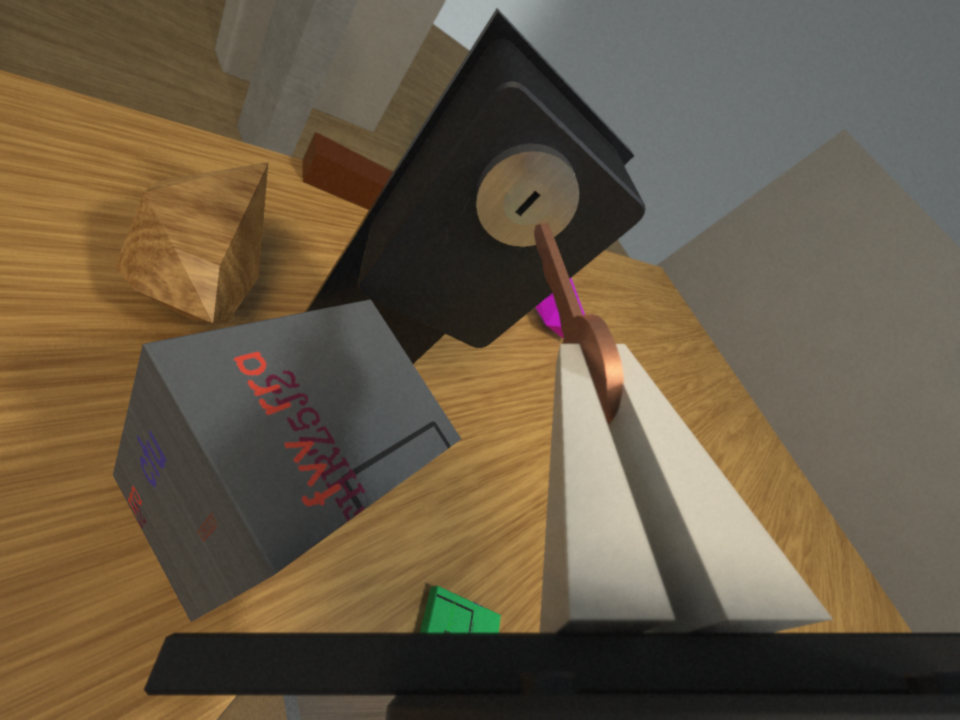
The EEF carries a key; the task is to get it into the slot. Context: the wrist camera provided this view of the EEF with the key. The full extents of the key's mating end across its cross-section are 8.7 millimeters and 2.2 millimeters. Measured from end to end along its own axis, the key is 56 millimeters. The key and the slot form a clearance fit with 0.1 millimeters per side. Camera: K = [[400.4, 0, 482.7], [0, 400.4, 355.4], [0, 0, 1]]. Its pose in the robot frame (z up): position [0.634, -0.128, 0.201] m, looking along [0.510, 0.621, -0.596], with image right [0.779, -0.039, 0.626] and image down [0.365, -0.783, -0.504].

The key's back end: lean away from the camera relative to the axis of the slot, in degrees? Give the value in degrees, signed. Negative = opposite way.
8
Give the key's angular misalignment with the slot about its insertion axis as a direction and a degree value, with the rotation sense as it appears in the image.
anticlockwise 36 deg
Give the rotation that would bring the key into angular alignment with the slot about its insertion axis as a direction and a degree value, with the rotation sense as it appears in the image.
clockwise 36 deg
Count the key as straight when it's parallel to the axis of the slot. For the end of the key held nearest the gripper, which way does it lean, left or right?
right
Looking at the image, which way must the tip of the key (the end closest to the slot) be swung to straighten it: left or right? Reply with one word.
right
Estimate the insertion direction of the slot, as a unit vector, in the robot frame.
[0.00, 1.00, 0.00]
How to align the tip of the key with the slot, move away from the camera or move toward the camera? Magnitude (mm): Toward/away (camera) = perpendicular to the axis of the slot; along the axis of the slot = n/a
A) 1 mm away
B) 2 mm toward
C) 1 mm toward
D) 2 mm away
D
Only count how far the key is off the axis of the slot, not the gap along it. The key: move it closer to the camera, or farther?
Farther
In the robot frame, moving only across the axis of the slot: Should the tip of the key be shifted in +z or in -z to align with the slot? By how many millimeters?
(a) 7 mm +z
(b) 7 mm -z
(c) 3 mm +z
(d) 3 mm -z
d
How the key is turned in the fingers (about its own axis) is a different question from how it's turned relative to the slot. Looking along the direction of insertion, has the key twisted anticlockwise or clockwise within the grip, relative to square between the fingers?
clockwise
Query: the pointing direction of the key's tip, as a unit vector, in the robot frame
[-0.16, 0.99, 0.00]
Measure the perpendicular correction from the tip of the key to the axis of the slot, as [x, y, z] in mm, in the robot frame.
[1.0, 0.0, -2.6]
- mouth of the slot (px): x=527, y=203
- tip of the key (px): x=538, y=229
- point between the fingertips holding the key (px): x=588, y=351
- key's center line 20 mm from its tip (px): x=557, y=283
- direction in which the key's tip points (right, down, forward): [-0.16, -0.83, 0.53]
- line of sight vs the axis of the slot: 32°
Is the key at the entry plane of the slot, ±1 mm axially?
no
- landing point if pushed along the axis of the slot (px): x=531, y=195
